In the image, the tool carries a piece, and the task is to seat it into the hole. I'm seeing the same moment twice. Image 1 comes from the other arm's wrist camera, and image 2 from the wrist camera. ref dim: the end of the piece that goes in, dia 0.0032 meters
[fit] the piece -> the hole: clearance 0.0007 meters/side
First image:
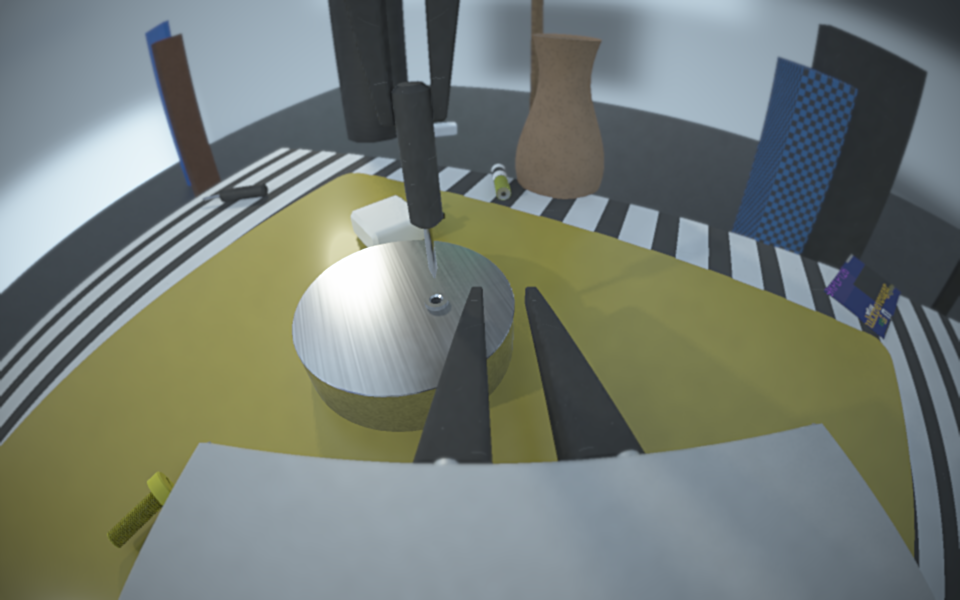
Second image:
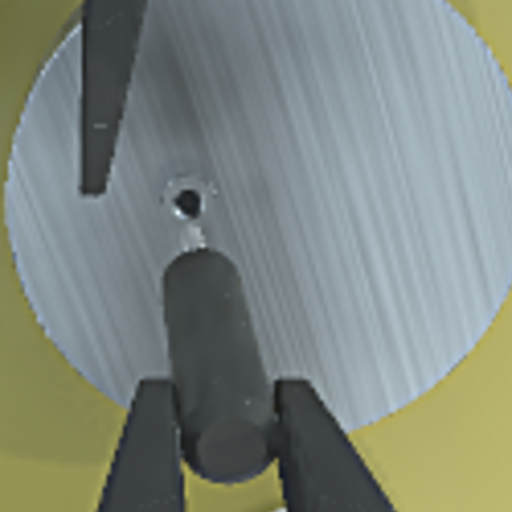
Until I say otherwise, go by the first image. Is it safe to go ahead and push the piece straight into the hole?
Yes. It's lined up and straight, so push it straight in.
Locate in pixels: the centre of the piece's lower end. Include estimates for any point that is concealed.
(434, 278)
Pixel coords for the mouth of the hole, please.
(436, 299)
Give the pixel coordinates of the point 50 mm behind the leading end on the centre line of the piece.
(418, 155)
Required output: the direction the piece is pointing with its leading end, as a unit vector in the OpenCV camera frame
[0.04, 0.75, 0.66]
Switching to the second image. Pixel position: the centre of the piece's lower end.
(189, 224)
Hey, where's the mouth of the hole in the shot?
(188, 204)
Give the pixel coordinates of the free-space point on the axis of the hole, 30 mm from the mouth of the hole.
(198, 267)
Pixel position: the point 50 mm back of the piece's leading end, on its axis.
(214, 356)
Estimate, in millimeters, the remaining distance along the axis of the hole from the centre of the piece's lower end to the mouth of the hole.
10.8 mm
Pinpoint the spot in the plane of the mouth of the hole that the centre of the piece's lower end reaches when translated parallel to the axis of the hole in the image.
(186, 203)
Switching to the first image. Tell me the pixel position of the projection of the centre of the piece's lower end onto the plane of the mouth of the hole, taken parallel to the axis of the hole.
(437, 299)
